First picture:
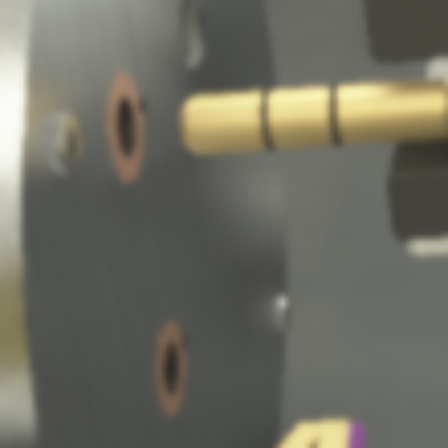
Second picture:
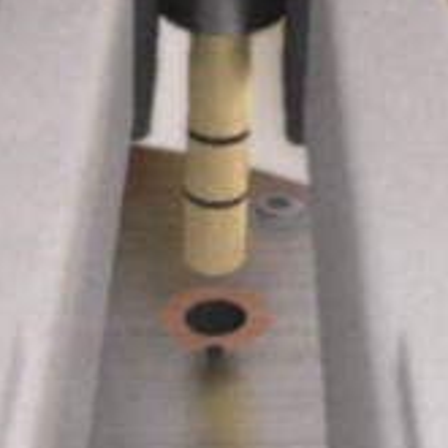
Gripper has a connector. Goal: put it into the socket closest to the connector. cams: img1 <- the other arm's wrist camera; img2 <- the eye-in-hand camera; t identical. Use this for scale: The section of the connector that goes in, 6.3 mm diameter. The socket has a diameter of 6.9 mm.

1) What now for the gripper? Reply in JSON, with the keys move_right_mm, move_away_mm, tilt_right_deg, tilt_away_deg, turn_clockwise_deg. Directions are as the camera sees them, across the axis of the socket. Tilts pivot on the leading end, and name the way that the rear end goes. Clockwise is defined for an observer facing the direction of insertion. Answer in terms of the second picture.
{"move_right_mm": 0.0, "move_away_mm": -0.2, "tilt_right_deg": -3, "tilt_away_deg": 0, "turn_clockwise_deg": 0}
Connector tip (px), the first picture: (187, 126)
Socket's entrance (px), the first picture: (126, 127)
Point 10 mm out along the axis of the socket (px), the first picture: (213, 125)
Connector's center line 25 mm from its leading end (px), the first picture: (411, 110)
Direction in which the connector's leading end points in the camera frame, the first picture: [-0.99, 0.04, 0.15]
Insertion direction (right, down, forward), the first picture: [-0.99, 0.00, 0.12]
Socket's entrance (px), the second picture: (215, 317)
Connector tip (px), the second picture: (213, 264)
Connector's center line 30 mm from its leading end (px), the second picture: (221, 9)
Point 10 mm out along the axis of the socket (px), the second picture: (212, 242)
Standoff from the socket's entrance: 7.1 mm
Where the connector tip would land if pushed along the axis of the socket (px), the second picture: (215, 316)
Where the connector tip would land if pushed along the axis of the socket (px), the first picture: (125, 128)
